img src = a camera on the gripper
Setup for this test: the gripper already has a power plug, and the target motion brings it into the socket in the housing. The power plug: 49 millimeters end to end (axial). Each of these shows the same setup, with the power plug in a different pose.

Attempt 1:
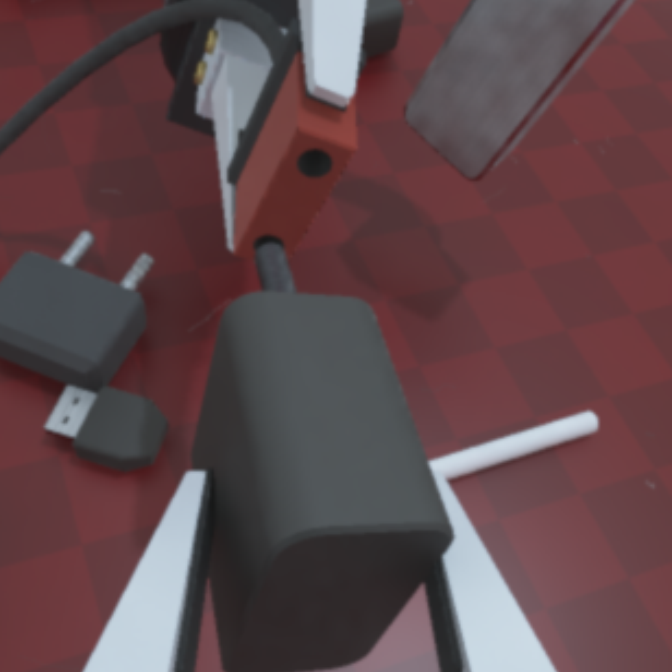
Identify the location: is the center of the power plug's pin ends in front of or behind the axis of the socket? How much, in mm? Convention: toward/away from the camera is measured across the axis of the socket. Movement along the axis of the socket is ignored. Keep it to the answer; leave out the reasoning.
In front, 1.8 mm

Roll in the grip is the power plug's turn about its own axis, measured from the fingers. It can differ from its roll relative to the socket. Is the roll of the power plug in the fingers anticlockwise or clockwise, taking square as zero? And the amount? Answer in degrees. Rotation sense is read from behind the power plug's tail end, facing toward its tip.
Clockwise, 15 degrees

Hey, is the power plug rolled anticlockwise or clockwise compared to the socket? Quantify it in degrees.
Anticlockwise, 8 degrees

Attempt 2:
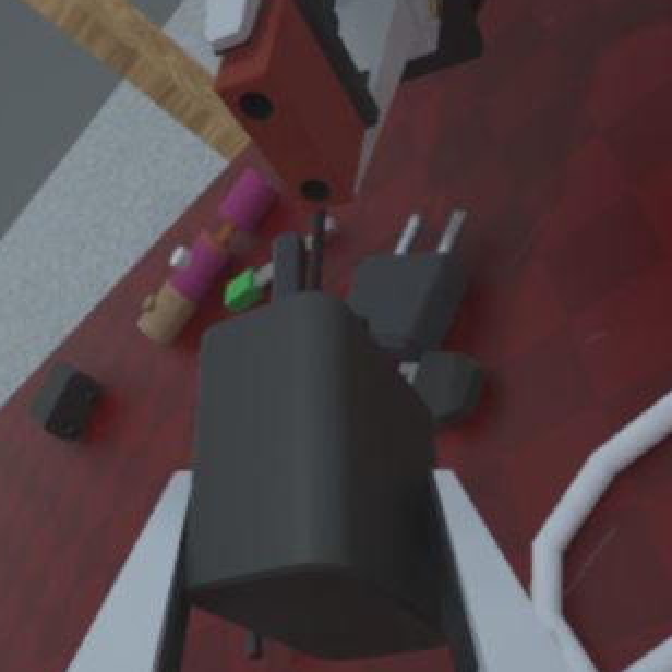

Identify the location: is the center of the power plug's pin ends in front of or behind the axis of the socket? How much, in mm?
In front, 6.8 mm

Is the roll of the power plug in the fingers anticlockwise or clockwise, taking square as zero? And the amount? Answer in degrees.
Anticlockwise, 30 degrees

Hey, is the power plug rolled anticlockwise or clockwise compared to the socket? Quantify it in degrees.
Anticlockwise, 1 degree

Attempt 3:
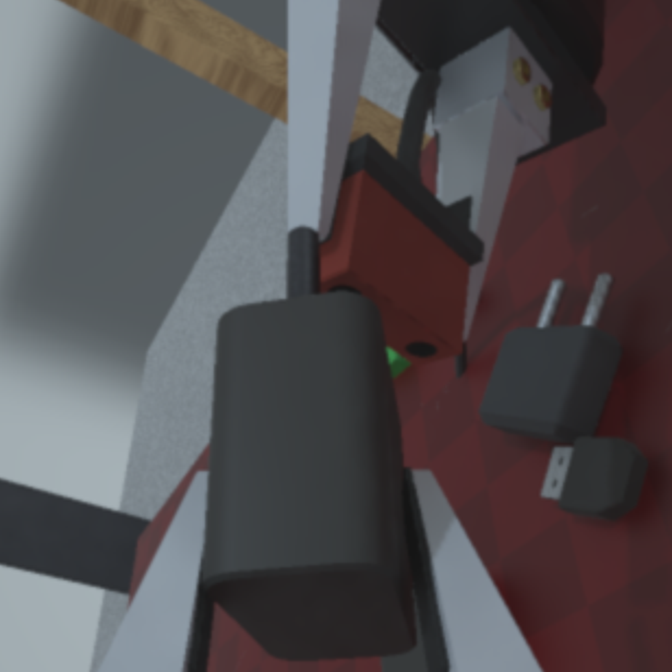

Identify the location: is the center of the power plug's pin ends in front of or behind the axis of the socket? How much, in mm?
In front, 12.7 mm

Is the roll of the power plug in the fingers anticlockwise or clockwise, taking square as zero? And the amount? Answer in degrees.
Anticlockwise, 12 degrees

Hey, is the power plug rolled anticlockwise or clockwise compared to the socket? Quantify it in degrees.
Clockwise, 33 degrees

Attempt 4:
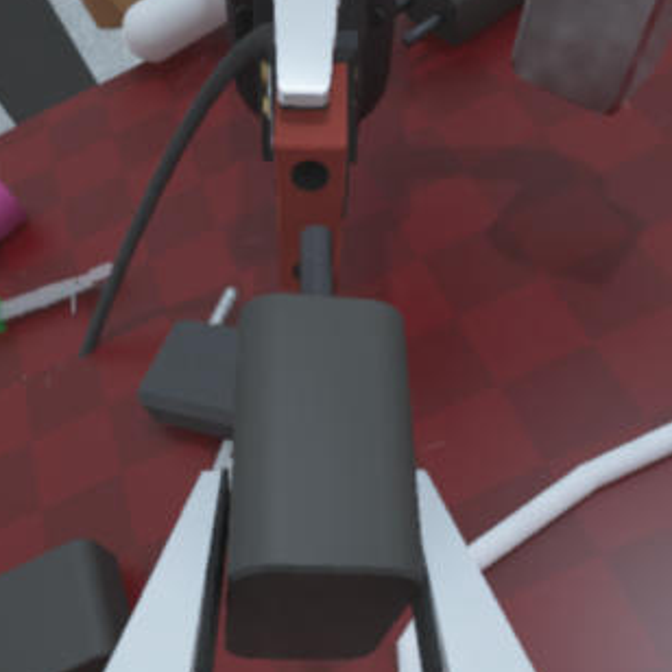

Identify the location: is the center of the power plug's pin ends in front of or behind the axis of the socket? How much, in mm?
0.0 mm

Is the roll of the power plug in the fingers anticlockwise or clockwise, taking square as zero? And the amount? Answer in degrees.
Clockwise, 6 degrees

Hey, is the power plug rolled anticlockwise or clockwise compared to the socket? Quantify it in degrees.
Clockwise, 6 degrees

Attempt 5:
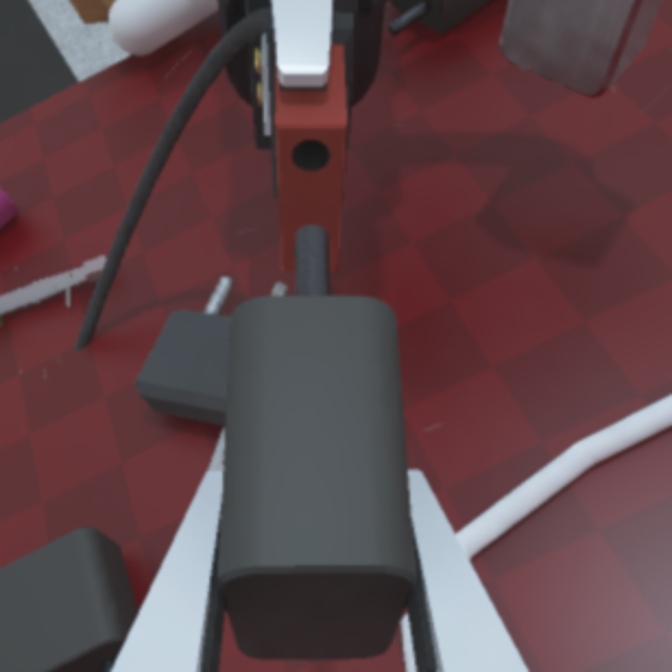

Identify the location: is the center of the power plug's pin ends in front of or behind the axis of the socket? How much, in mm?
0.0 mm

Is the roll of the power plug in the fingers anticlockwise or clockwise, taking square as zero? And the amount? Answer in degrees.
0 degrees

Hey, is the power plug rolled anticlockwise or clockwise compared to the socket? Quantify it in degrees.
0 degrees

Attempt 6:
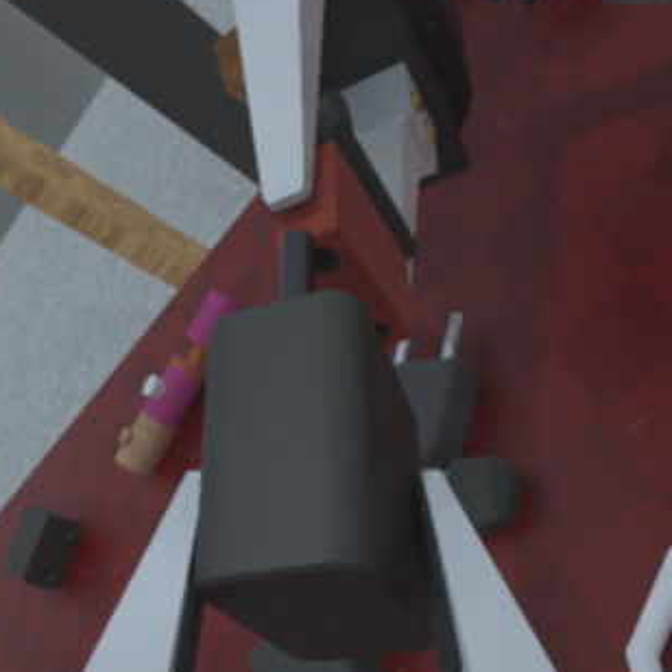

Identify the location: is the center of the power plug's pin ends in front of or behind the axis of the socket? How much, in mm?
In front, 8.7 mm

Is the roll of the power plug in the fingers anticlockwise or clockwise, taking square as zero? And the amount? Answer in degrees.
Anticlockwise, 20 degrees

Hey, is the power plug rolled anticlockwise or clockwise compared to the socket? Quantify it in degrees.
Clockwise, 9 degrees

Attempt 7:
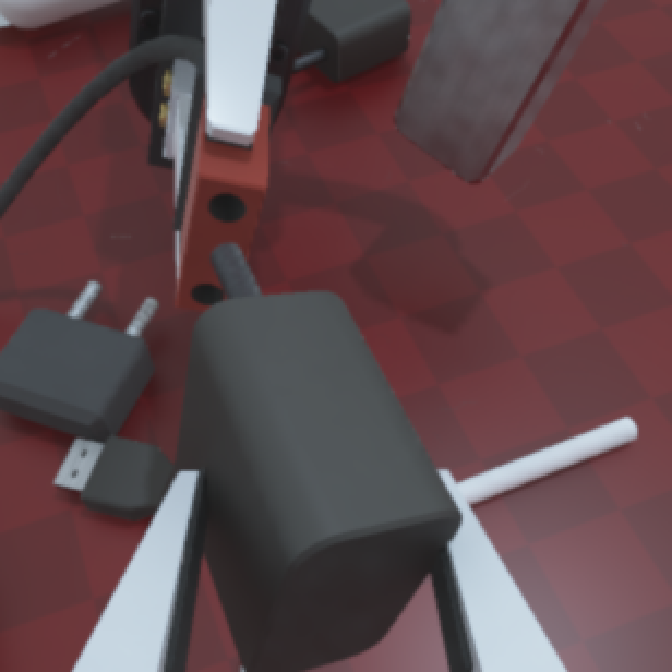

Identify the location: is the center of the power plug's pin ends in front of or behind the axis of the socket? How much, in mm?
In front, 2.2 mm

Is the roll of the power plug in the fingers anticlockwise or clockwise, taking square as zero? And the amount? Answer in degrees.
Clockwise, 13 degrees

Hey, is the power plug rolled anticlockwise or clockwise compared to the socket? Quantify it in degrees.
Anticlockwise, 1 degree

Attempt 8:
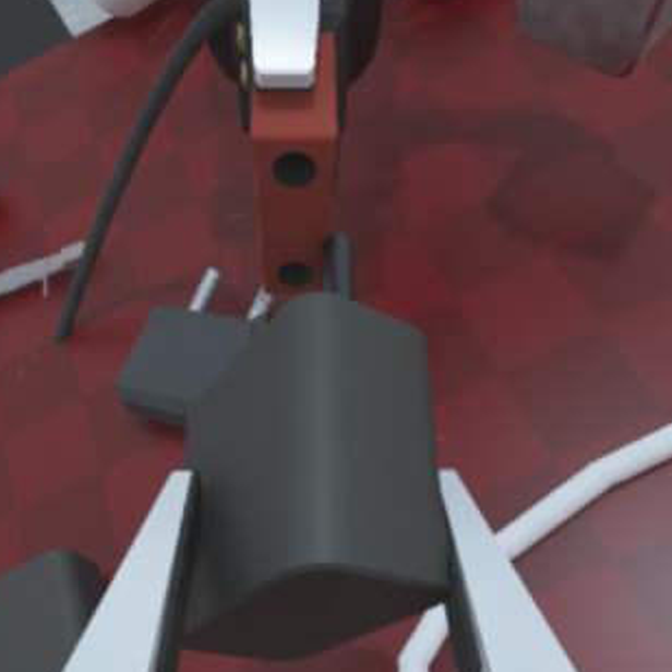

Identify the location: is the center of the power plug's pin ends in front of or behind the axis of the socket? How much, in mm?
Behind, 10.7 mm

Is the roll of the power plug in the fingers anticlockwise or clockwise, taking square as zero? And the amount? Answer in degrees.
Clockwise, 32 degrees

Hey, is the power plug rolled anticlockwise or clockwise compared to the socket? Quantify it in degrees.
Clockwise, 32 degrees
